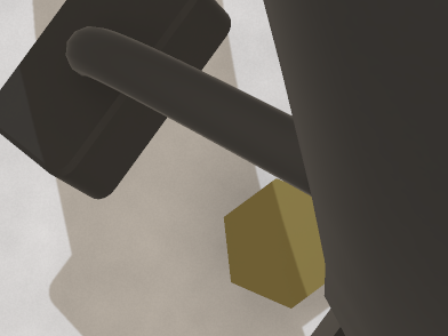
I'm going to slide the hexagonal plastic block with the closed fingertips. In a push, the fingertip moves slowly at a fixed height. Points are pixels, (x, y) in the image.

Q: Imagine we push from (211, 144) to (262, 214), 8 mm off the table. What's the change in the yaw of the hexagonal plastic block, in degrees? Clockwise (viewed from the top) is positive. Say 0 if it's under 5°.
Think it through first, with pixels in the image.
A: In the image, it goes mostly down.
The center of mass is at (283, 243).
The push's line passes through the center of mass.
Pushing down, through the center of mass, slides it with almost no turn.
Answer: 0
